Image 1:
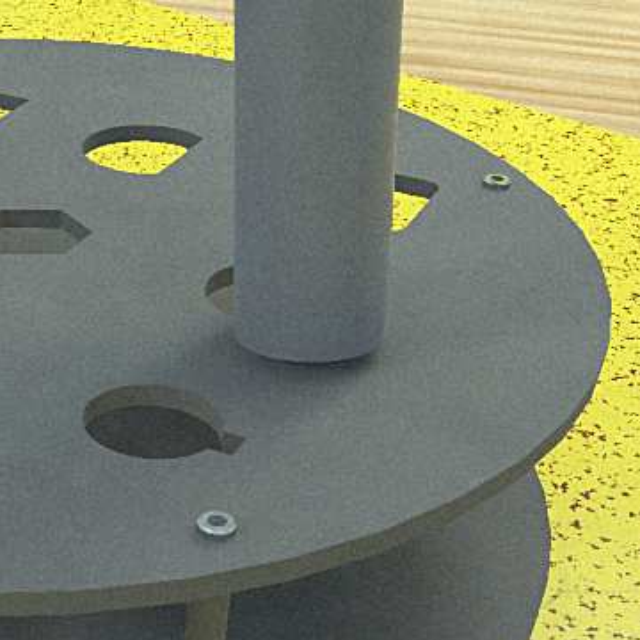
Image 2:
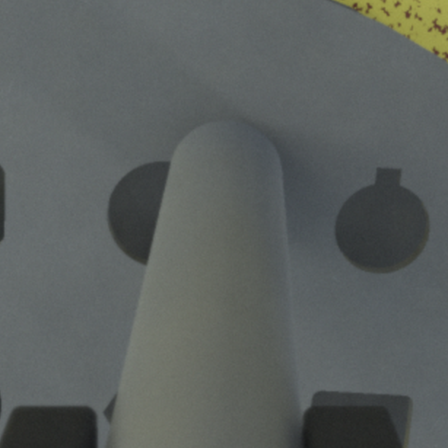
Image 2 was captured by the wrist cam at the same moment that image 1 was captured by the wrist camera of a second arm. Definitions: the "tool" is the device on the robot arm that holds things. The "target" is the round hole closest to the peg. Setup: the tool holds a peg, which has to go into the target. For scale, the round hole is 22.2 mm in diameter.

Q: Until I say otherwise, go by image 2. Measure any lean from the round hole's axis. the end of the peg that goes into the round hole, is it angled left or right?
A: right

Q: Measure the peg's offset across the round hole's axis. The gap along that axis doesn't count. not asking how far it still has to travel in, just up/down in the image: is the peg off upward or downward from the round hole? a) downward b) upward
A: b

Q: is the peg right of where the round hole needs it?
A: yes

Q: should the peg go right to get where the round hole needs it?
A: no

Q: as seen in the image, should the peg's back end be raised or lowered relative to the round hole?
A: it should be raised.
